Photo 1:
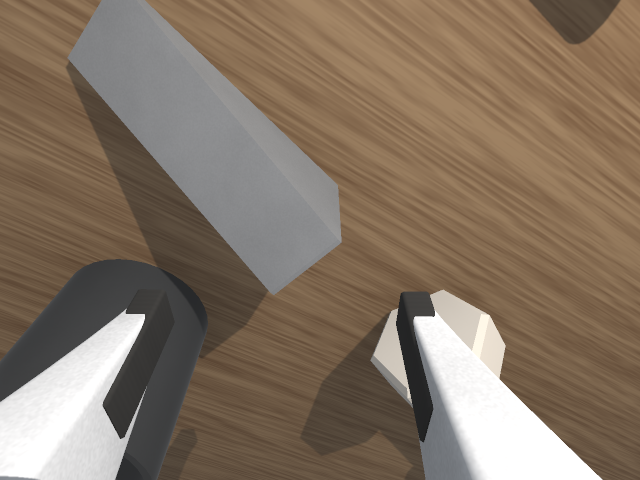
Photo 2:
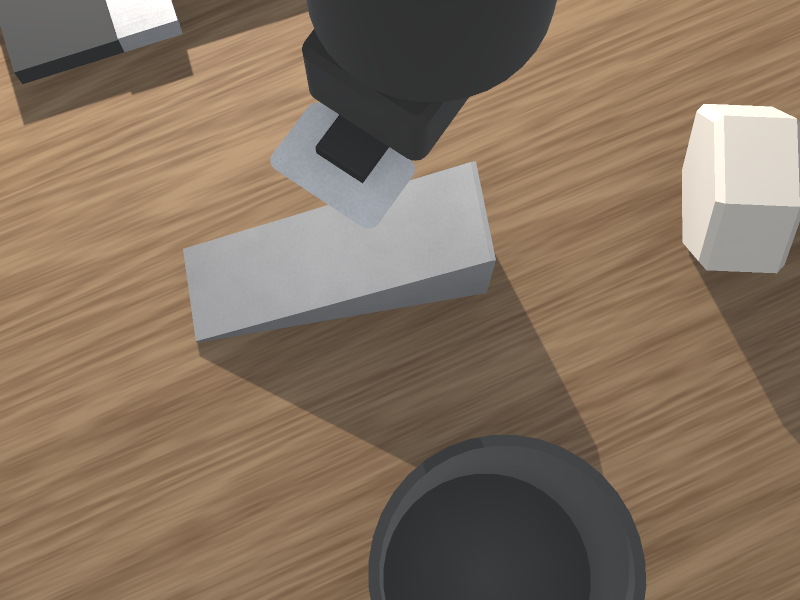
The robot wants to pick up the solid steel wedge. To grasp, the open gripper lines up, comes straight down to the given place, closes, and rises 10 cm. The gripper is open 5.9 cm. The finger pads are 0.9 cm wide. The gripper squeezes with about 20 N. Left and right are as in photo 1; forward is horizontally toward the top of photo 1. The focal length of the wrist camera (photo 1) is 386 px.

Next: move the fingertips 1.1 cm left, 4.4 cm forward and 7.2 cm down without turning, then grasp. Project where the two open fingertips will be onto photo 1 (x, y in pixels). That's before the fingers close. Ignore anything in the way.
[179, 69] and [348, 70]

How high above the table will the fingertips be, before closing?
2.7 cm

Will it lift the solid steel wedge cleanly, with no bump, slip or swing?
No

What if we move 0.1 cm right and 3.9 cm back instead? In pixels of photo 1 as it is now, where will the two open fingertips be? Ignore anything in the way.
[201, 395] and [388, 397]

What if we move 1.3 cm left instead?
[121, 305] and [347, 307]

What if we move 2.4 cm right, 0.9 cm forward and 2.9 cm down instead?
[273, 219] and [464, 221]

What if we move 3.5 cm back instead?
[195, 387] and [385, 389]
